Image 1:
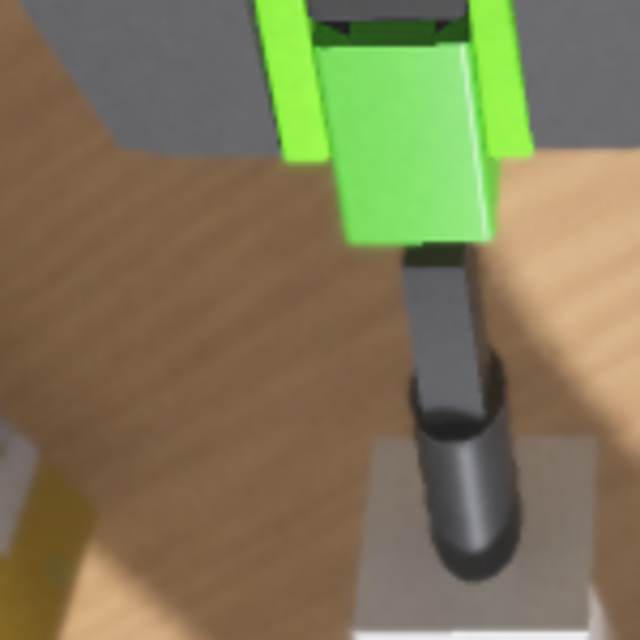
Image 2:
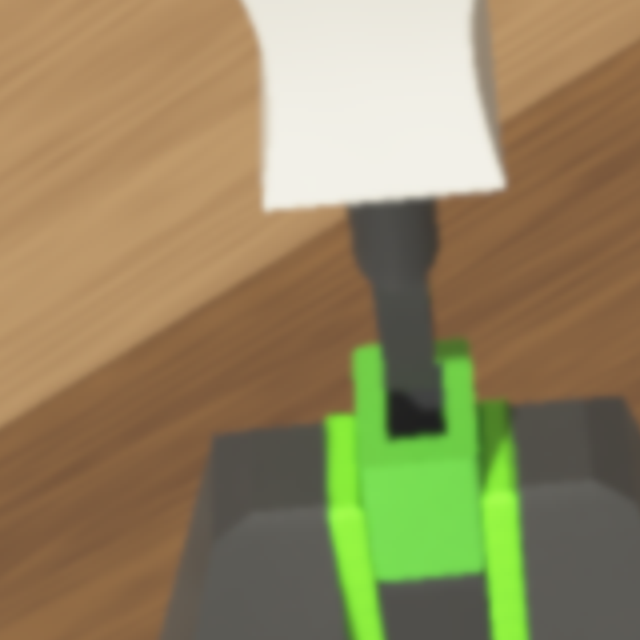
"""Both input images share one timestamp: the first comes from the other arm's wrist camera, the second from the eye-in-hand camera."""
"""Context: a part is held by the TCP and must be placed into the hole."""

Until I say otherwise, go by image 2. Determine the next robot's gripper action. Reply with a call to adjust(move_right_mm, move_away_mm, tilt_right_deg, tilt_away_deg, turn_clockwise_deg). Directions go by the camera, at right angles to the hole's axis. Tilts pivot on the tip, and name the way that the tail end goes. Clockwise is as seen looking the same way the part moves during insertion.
adjust(0.0, -0.3, 0, 0, 0)
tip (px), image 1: (435, 233)
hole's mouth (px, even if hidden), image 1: (426, 177)
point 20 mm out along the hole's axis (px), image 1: (462, 434)
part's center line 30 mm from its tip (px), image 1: (486, 590)
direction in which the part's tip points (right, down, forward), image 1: [-0.05, -0.73, -0.69]
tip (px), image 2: (409, 357)
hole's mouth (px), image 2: (414, 401)
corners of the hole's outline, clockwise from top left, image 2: (382, 368), (443, 362), (448, 436), (385, 442)
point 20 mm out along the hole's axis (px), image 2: (391, 203)
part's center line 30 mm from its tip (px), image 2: (371, 34)
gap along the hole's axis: 4.4 mm
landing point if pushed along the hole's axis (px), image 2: (414, 398)
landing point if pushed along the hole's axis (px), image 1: (426, 173)
